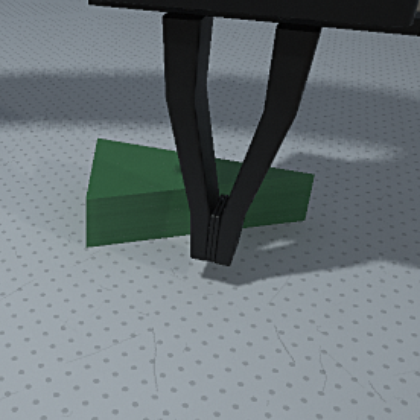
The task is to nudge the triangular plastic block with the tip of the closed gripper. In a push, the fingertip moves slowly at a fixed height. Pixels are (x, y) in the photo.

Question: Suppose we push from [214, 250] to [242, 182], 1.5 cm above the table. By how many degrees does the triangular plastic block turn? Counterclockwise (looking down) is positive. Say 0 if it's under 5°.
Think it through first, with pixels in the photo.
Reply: In the photo, it goes mostly up.
The center of mass is at [163, 192].
The push's line passes right of the center of mass.
Pushing up, right of the center of mass, turns it counterclockwise.
Answer: 33
